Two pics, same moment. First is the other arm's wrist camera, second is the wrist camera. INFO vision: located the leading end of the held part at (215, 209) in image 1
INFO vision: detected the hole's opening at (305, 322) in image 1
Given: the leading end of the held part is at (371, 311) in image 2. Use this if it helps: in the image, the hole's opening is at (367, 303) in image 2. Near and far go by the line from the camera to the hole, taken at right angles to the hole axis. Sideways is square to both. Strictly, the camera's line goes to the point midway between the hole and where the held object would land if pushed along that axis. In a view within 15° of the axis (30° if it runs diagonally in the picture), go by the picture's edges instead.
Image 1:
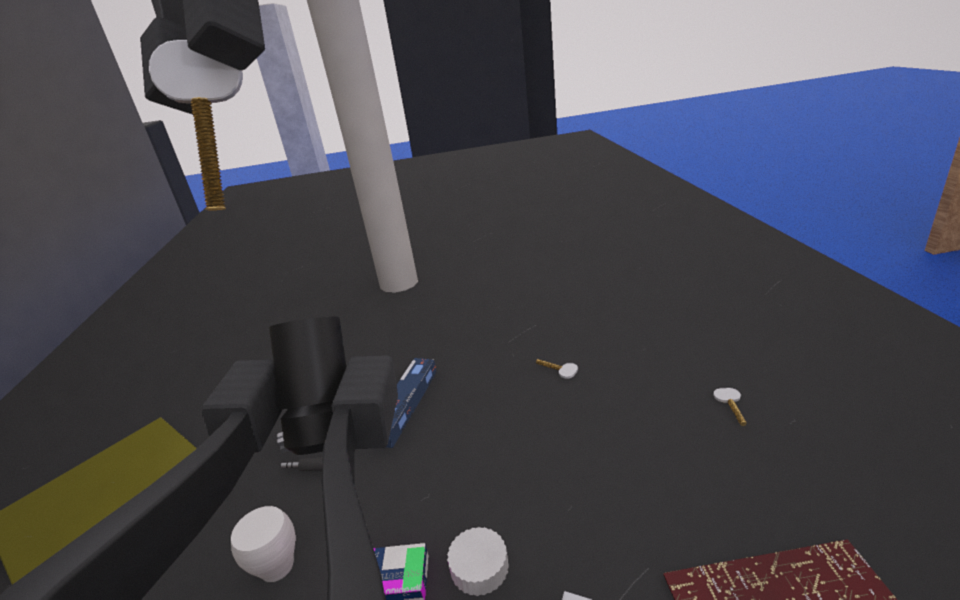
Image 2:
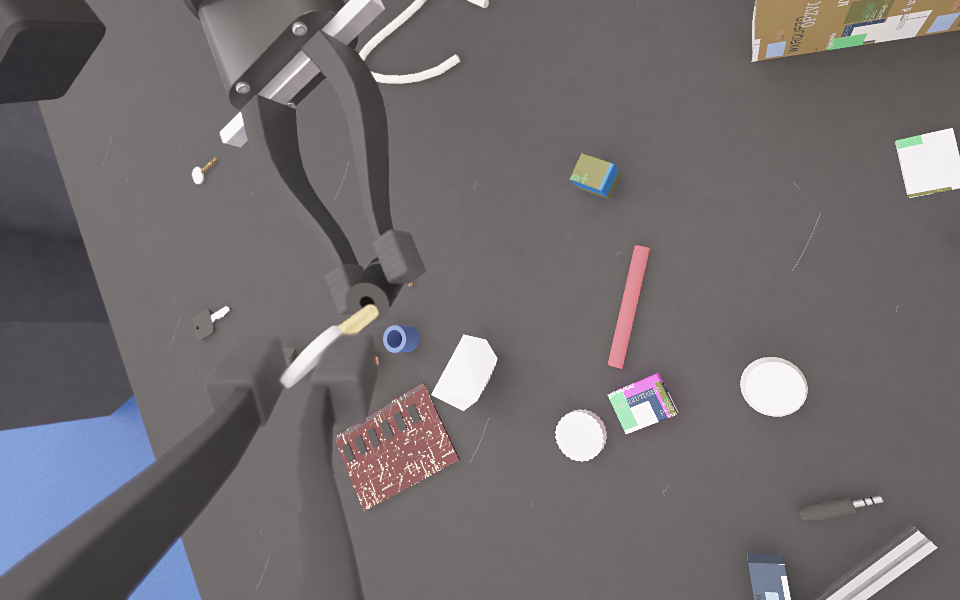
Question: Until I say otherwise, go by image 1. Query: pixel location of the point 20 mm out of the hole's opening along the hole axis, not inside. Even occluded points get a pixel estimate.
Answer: (292, 232)

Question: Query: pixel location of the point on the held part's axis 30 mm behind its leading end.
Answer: (196, 65)

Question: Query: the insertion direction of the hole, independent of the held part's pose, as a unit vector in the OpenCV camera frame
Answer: [0.17, 0.98, -0.10]

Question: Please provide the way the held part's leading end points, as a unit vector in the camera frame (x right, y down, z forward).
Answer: [0.09, 0.99, 0.08]

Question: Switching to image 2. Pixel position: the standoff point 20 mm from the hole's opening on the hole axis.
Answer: (346, 332)

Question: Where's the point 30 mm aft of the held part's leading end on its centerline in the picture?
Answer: (308, 359)

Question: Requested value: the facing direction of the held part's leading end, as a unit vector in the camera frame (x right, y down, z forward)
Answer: [0.25, -0.30, 0.92]

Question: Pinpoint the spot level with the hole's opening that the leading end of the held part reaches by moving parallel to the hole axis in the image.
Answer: (396, 273)

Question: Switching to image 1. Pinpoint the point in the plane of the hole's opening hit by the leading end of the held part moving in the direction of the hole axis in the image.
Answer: (230, 333)

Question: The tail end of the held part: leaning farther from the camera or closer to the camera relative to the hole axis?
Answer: closer
